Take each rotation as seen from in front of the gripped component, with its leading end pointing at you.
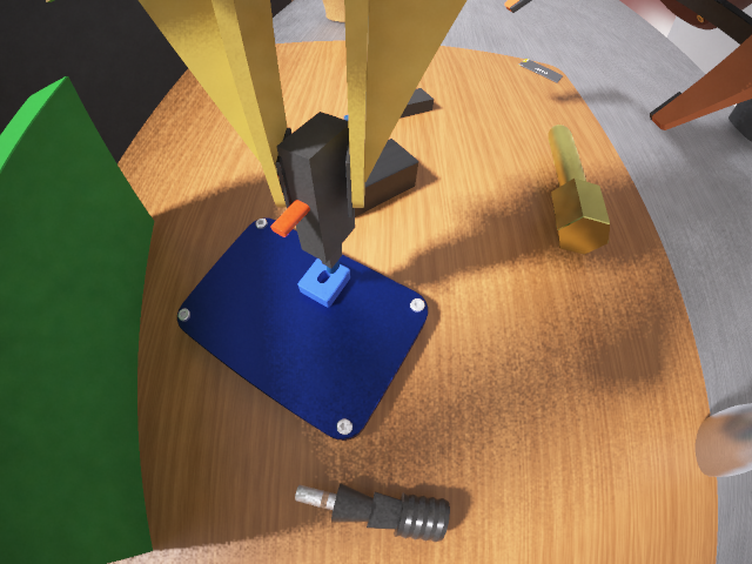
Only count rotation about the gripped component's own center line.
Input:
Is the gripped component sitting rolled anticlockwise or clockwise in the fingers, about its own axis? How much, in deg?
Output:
Anticlockwise, 31°
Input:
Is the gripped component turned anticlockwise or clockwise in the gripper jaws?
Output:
Anticlockwise
